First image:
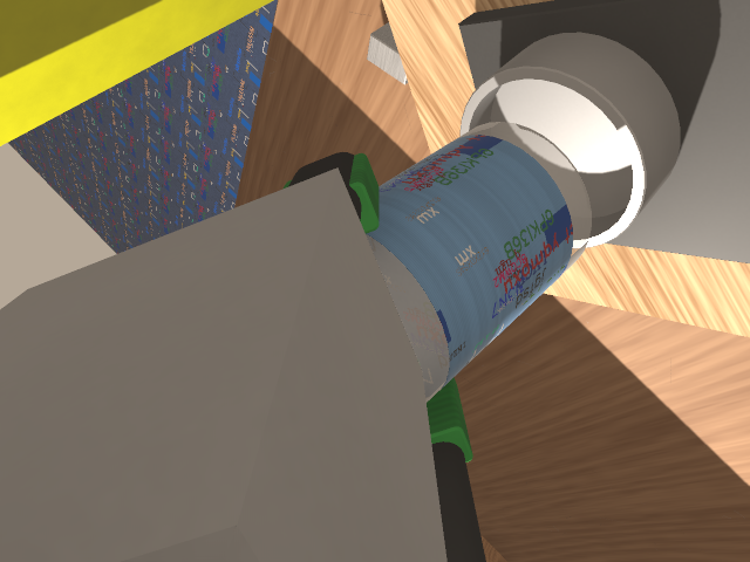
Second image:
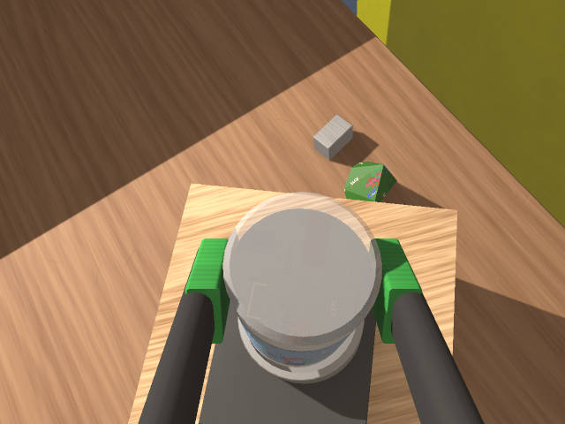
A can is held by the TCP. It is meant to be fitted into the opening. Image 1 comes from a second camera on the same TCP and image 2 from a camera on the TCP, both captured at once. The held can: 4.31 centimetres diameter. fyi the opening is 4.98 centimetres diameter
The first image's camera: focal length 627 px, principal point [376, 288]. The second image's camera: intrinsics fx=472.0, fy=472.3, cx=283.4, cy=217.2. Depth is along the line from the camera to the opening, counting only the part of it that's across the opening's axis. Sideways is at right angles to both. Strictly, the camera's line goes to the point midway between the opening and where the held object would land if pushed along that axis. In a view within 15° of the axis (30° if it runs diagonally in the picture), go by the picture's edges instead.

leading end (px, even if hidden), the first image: [518, 199]
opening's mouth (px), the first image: [543, 165]
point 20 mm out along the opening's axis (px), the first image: [504, 204]
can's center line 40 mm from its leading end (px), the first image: [417, 276]
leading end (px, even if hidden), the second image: [296, 312]
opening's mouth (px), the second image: [300, 313]
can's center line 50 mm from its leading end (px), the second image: [300, 281]
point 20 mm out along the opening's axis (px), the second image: [295, 304]
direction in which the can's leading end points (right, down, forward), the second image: [0.00, 0.38, 0.93]
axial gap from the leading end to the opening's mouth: 18 mm
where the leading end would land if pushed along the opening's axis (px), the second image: [300, 320]
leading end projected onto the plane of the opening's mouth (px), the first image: [552, 164]

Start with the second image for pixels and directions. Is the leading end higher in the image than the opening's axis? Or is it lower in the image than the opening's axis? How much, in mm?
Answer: lower, 3 mm

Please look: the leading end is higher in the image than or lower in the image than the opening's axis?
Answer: lower

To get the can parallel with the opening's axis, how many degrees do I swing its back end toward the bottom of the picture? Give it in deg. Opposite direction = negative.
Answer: 0

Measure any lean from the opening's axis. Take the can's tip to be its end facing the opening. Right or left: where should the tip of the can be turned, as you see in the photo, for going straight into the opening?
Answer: right
